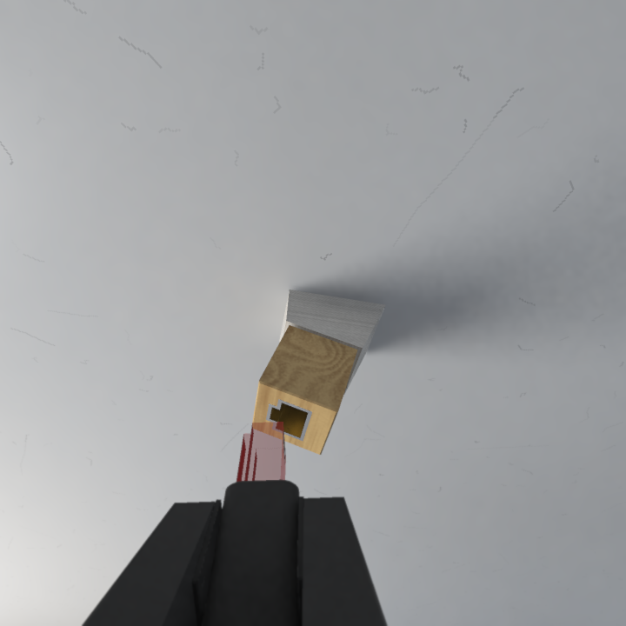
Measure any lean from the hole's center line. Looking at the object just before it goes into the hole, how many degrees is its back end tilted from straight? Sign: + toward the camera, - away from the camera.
+12°
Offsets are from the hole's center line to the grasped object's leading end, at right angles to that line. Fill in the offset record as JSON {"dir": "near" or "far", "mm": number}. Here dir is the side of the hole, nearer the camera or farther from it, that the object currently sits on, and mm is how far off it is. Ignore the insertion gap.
{"dir": "near", "mm": 10.5}
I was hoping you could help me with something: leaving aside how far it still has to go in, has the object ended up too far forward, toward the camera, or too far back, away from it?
forward
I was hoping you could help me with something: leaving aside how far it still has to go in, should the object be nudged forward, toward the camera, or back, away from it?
back
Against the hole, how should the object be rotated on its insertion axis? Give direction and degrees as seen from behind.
Clockwise 13°
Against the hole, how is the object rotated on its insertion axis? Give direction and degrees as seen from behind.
Anticlockwise 13°
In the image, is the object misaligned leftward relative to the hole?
Yes
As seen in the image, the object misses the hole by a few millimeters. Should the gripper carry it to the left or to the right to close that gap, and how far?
To the right, 2.9 mm
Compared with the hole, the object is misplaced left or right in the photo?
Left
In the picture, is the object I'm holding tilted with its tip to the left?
Yes
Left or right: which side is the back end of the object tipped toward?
Right
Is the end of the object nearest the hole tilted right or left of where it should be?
left
